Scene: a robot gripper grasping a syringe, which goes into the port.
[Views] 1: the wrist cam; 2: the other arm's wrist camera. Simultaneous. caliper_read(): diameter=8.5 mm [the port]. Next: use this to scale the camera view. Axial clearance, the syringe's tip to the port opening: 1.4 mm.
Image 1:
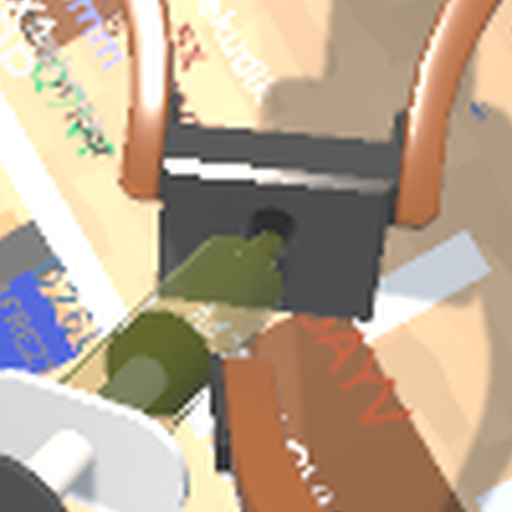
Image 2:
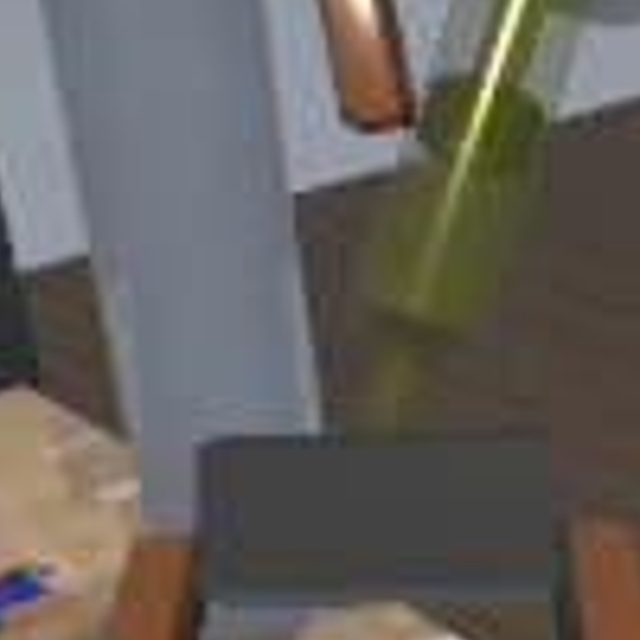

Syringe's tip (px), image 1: (270, 244)
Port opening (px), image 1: (271, 232)
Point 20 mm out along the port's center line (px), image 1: (260, 297)
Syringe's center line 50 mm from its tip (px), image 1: (110, 412)
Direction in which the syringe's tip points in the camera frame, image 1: [0.51, -0.46, 0.73]
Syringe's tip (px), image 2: (375, 436)
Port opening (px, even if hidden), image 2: (376, 447)
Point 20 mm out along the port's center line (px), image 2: (373, 267)
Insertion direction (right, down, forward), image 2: [0.02, 0.98, -0.18]
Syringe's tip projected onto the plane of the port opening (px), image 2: (375, 449)
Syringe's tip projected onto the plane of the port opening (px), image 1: (271, 240)
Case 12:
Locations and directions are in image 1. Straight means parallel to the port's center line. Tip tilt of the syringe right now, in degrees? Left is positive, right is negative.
-19°
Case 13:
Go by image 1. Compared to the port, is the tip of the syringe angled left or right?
Right.
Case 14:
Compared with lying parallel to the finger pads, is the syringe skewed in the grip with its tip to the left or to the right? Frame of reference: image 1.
Right
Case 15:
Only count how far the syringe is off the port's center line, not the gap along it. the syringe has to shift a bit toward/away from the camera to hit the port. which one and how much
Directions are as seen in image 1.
toward, 1.5 mm
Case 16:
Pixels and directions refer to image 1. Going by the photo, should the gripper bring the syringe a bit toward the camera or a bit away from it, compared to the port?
A bit toward the camera, 1.5 mm.
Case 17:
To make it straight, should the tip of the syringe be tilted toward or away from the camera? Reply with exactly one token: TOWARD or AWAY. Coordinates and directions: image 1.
AWAY
